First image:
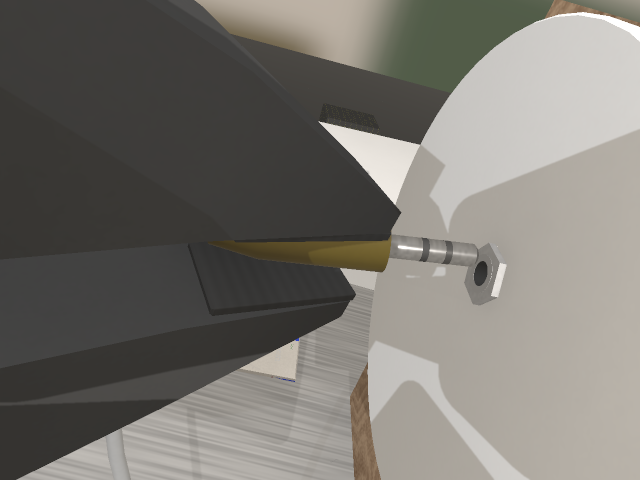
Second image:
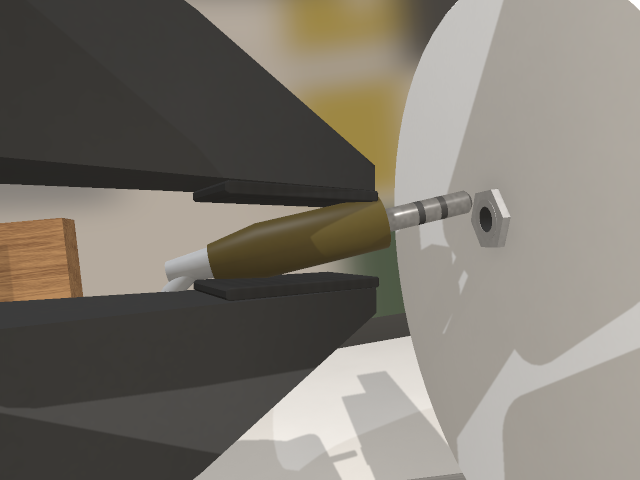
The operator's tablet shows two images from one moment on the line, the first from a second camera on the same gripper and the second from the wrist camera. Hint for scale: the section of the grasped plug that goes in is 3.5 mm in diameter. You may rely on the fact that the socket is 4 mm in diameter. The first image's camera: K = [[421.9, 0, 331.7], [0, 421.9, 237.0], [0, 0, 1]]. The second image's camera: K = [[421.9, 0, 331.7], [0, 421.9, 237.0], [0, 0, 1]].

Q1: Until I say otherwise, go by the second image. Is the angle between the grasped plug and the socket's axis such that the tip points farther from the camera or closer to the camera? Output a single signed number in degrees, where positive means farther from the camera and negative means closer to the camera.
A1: +0.1
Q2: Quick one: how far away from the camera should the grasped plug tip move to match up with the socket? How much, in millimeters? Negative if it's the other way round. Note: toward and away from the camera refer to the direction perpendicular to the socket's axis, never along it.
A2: 0
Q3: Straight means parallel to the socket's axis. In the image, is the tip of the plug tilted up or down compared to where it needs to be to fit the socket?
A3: up
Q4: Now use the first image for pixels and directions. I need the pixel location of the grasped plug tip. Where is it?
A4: [475, 255]
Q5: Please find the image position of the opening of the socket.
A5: [480, 273]
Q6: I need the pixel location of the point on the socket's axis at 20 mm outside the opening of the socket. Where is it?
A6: [358, 247]
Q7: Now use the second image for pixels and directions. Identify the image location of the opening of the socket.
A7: [485, 219]
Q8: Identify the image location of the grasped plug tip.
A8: [468, 201]
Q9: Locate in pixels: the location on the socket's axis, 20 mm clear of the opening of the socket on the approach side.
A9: [358, 233]
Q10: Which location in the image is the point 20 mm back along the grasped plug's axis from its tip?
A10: [342, 231]
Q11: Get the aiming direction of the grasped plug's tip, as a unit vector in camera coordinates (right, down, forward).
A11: [0.96, -0.23, 0.13]
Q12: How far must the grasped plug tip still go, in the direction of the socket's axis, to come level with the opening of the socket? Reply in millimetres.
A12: 3 mm
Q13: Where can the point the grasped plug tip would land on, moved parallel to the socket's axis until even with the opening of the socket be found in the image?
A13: [483, 199]
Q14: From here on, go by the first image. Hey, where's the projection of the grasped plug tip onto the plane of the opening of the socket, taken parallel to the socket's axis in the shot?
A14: [490, 259]
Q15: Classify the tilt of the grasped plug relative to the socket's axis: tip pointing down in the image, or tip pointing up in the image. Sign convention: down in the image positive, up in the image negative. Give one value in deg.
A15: -5.8
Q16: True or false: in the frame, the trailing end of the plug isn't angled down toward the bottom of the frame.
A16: False
